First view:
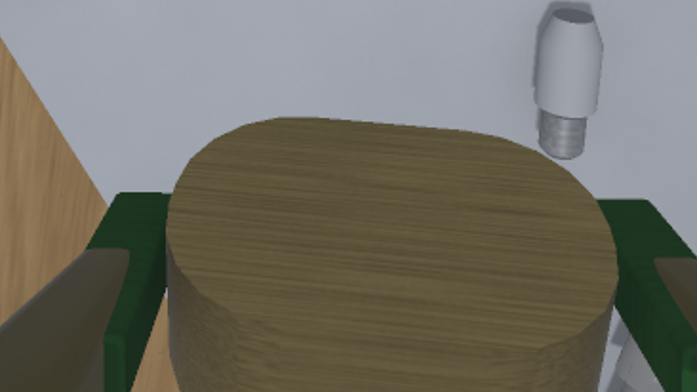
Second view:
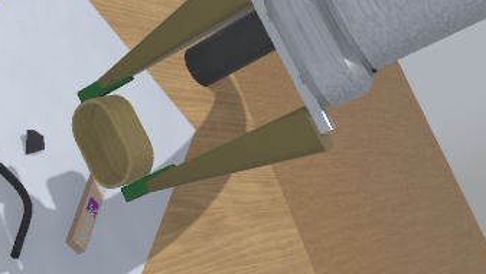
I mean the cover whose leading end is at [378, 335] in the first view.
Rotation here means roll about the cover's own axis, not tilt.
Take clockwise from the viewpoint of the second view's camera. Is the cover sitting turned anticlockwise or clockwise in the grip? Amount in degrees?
anticlockwise, 4.2°
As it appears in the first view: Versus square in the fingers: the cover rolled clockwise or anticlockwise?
clockwise
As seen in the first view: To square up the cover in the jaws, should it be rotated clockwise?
no
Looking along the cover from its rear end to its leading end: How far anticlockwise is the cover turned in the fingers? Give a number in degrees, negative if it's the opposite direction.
-4.2
